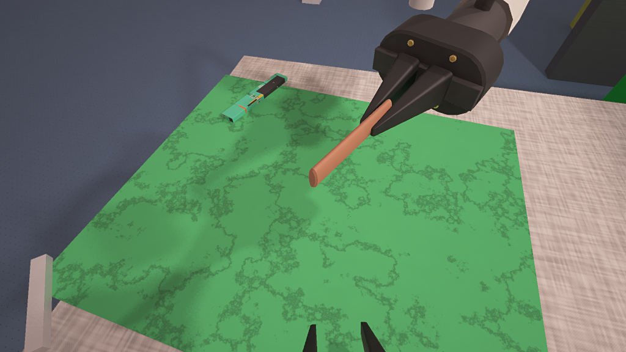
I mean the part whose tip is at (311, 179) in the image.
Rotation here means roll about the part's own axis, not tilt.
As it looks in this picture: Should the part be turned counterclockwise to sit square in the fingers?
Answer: Yes
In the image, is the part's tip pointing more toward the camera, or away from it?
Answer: Toward
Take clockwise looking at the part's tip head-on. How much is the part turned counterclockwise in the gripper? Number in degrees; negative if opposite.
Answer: -5.7
